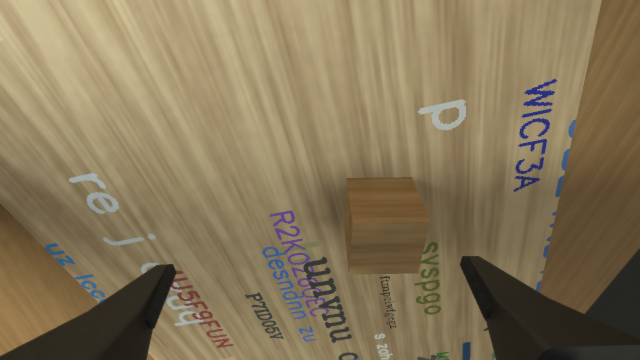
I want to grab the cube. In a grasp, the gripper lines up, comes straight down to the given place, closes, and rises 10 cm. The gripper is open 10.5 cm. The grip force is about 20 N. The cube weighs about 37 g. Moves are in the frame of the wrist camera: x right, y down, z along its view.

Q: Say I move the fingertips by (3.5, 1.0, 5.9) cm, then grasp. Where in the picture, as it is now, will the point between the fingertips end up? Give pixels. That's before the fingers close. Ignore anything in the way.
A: (383, 256)

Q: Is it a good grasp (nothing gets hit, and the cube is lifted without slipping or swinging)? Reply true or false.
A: false
